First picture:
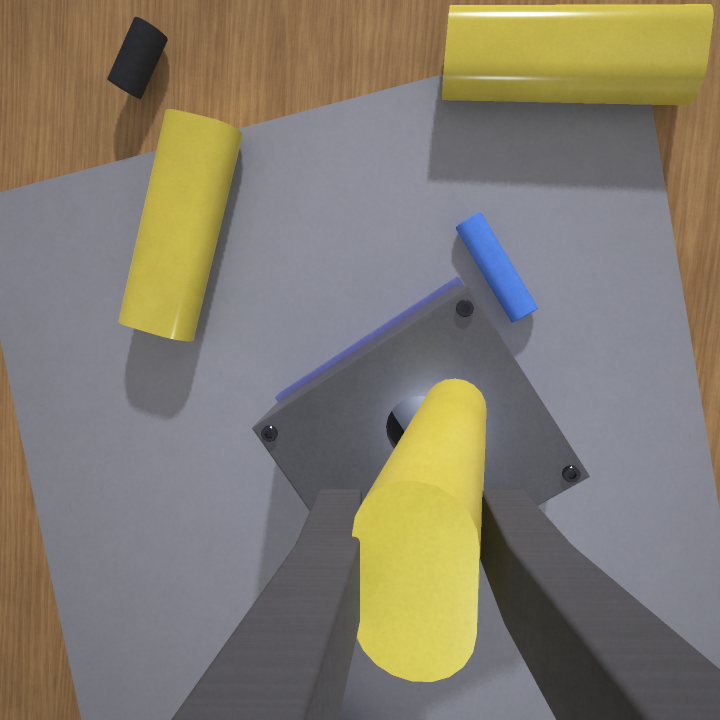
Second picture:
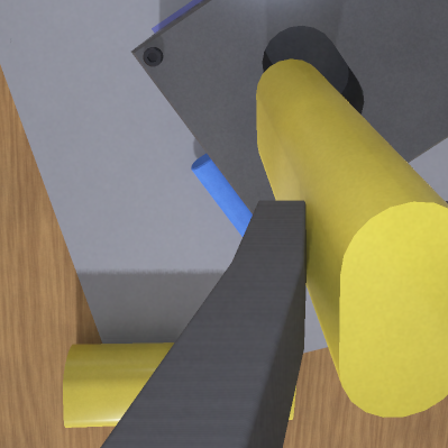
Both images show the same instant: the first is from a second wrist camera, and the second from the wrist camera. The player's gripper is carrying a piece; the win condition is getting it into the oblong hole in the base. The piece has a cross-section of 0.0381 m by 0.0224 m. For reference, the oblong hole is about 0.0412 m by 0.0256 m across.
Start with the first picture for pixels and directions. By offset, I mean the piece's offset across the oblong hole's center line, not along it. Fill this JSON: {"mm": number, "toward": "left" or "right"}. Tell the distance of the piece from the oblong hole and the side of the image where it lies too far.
{"mm": 10, "toward": "right"}

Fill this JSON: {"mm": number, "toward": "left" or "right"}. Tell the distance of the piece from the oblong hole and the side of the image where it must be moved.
{"mm": 10, "toward": "left"}

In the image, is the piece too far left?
No

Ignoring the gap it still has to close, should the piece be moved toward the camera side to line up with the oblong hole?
No

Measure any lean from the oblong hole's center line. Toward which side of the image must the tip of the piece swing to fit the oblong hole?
Left

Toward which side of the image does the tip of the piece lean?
Right

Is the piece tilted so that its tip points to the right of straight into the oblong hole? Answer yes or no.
yes

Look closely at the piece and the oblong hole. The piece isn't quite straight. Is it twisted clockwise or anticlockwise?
clockwise

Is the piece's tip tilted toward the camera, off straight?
No.

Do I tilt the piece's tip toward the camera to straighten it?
Yes.
